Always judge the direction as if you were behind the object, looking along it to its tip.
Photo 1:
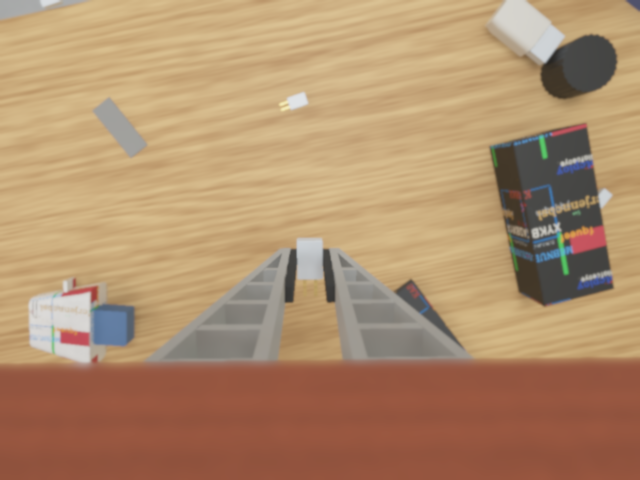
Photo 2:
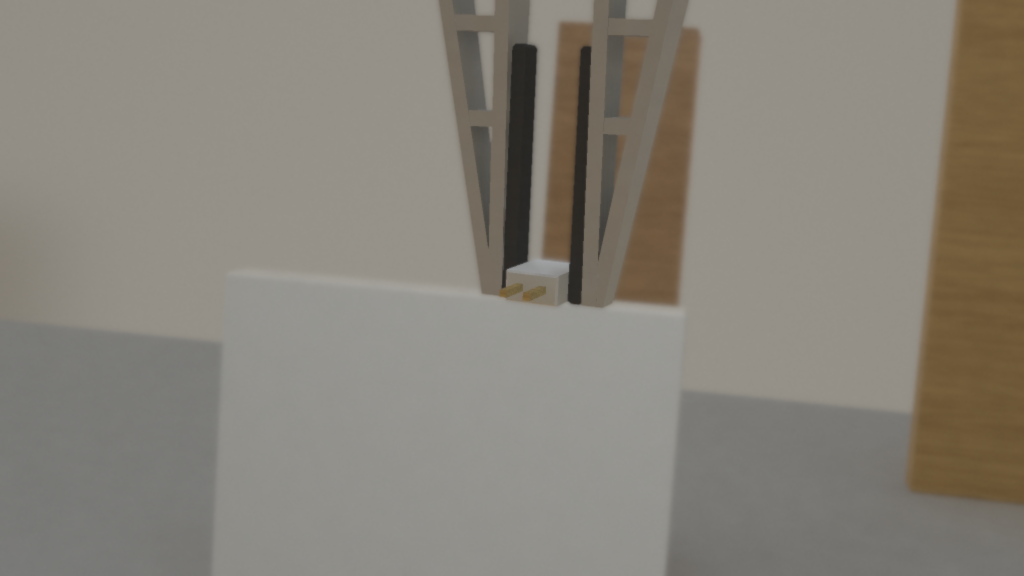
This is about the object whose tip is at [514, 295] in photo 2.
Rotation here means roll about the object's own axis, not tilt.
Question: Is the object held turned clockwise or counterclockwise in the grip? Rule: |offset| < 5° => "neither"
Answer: neither
